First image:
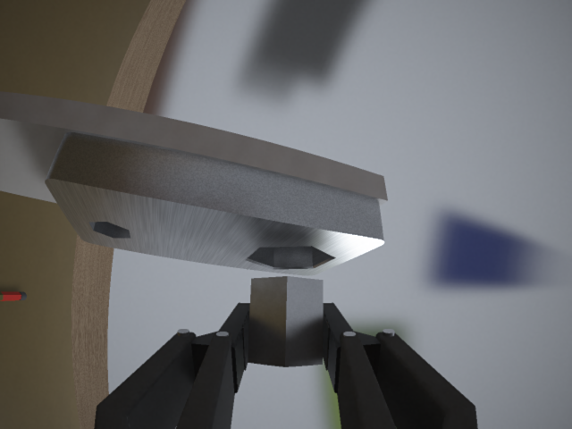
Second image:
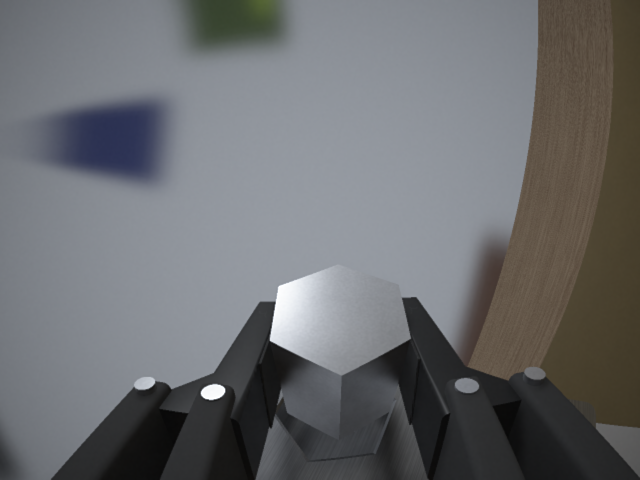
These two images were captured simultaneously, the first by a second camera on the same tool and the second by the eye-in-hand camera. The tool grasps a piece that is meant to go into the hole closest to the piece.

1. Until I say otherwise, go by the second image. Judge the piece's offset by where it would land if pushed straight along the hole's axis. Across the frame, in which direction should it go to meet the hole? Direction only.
left

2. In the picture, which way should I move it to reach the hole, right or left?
left

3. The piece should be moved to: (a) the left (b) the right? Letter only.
a

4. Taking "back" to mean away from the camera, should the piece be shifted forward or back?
forward

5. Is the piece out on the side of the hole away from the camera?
Yes

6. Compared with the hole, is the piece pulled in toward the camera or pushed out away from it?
Pushed out

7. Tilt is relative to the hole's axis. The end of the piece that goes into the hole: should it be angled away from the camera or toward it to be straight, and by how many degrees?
Away from the camera, 3°

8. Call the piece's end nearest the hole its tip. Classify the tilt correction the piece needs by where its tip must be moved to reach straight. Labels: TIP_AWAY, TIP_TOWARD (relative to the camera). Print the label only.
TIP_AWAY

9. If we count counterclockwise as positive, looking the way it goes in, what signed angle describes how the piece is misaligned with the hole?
24°
